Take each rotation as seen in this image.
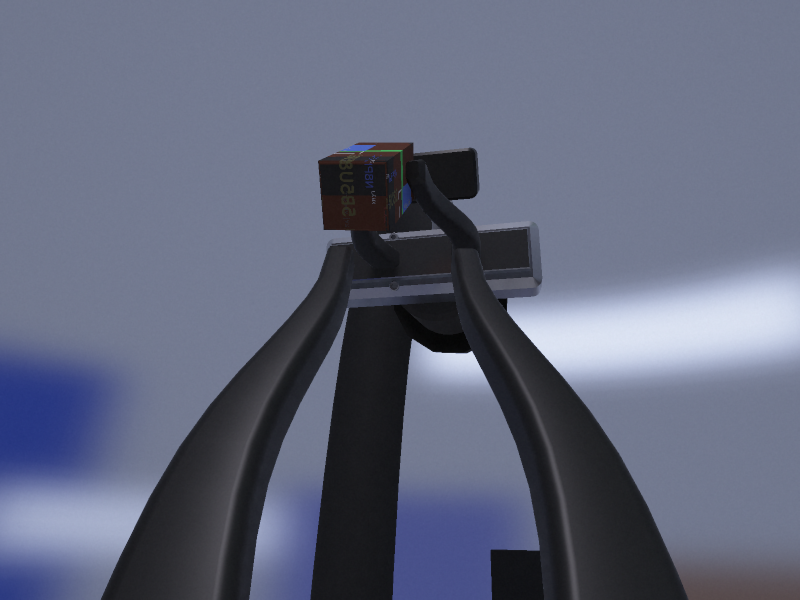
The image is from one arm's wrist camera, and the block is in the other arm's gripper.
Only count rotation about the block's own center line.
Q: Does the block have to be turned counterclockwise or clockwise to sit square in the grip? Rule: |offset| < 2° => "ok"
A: counterclockwise
